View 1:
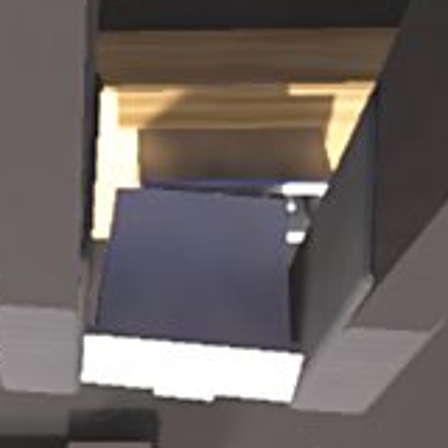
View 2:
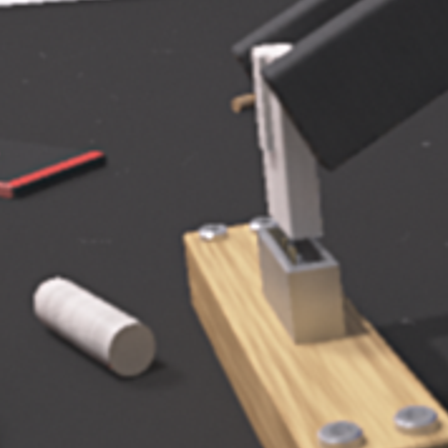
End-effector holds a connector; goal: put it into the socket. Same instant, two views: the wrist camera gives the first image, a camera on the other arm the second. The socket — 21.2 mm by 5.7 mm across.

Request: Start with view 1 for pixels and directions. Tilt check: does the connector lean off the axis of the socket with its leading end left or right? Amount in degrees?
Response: Right, 5°

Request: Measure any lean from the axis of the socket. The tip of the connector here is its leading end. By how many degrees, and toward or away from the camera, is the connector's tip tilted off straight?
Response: 2 degrees, away from the camera.

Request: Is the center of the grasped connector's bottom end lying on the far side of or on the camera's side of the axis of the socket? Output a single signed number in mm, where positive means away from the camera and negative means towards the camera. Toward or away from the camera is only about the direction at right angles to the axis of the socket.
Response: -2.4

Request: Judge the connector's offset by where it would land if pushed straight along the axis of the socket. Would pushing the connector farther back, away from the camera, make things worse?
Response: No

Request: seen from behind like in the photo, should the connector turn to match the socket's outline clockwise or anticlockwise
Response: anticlockwise

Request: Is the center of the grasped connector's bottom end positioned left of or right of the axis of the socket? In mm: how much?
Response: Left, 4.2 mm

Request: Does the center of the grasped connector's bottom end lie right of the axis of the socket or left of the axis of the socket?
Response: Left
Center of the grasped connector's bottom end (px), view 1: (197, 211)
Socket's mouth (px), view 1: (232, 214)
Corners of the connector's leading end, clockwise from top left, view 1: (115, 184), (287, 198), (278, 238), (111, 224)
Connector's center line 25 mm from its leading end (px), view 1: (190, 338)
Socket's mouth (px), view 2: (294, 243)
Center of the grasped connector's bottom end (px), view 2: (295, 225)
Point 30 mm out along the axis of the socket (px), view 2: (281, 67)
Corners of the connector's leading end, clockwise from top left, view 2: (269, 215), (299, 211), (323, 236), (291, 240)
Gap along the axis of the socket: 1.7 mm
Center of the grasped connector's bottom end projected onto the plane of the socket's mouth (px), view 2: (296, 234)
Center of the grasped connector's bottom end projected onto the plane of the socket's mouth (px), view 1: (196, 204)

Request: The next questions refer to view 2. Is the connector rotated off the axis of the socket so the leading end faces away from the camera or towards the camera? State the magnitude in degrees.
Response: Towards, 5°
